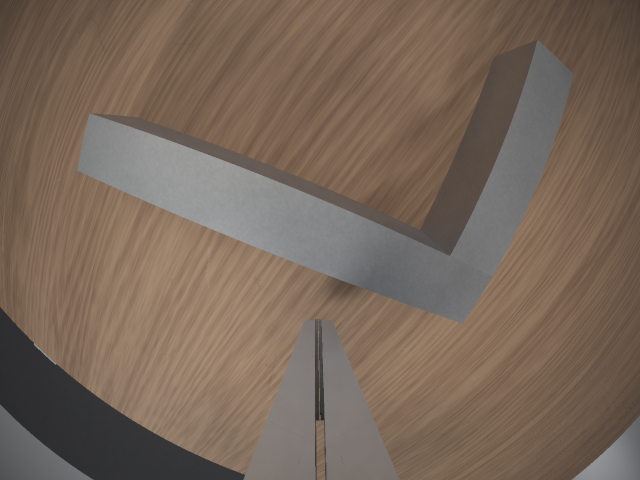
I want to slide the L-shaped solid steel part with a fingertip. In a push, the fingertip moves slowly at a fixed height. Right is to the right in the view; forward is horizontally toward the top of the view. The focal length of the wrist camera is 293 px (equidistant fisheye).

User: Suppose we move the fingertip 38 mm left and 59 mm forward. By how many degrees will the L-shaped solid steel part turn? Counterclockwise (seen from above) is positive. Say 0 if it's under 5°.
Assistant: -14
